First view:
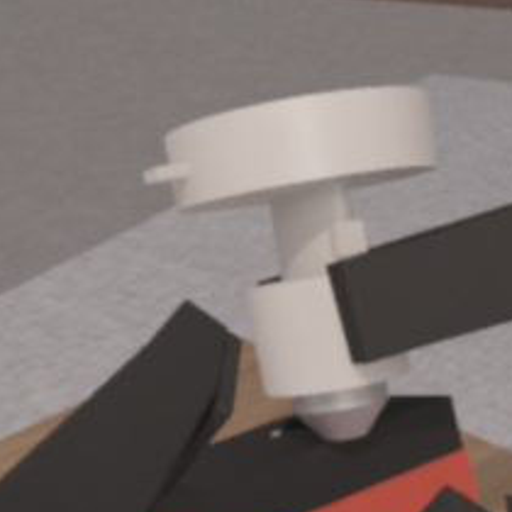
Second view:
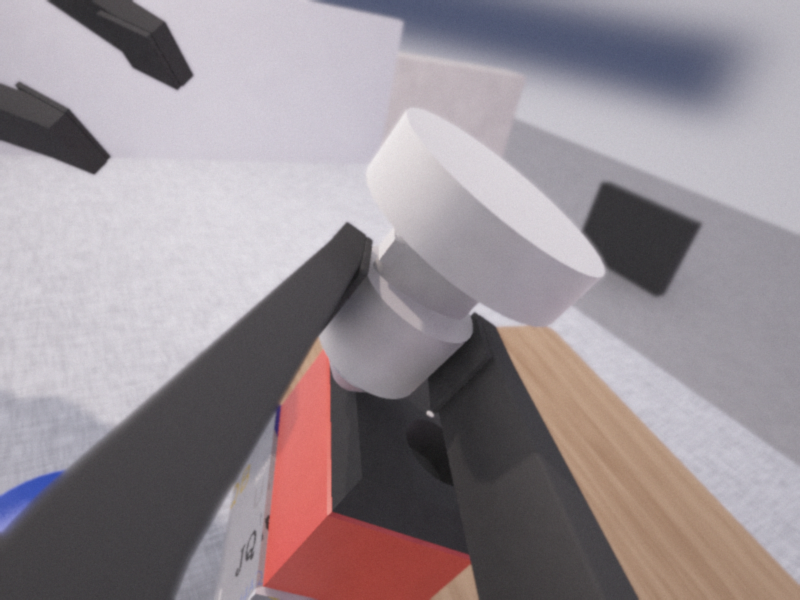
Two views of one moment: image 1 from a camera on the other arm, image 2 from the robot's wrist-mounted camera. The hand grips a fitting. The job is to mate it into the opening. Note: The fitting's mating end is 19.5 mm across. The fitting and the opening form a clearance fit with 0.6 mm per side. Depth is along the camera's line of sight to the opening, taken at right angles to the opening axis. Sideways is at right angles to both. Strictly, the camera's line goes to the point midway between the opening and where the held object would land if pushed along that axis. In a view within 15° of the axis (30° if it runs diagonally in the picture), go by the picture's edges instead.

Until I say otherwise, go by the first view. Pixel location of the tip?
[346, 435]
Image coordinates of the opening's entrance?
[324, 416]
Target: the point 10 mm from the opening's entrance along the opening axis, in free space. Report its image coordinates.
[313, 374]
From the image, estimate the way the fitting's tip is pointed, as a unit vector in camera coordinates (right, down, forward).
[0.16, 0.97, 0.17]
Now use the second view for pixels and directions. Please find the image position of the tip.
[346, 377]
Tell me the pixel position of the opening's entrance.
[438, 451]
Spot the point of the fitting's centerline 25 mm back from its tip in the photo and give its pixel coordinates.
[402, 312]
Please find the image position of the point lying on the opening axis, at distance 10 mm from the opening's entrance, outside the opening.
[462, 426]
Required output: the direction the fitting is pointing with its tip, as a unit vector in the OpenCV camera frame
[-0.57, 0.68, 0.45]
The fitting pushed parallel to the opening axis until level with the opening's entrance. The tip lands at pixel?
[345, 379]
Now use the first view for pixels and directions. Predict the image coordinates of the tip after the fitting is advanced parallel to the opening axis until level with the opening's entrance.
[346, 438]
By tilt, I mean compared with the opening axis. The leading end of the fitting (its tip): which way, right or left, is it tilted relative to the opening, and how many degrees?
Left, 5°
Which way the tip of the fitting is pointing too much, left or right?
It points too much to the left.
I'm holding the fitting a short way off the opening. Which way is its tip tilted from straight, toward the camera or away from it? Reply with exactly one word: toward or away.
toward
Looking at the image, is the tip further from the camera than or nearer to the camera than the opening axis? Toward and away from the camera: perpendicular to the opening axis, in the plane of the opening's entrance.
Nearer
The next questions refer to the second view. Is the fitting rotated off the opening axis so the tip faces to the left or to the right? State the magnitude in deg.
2 deg left
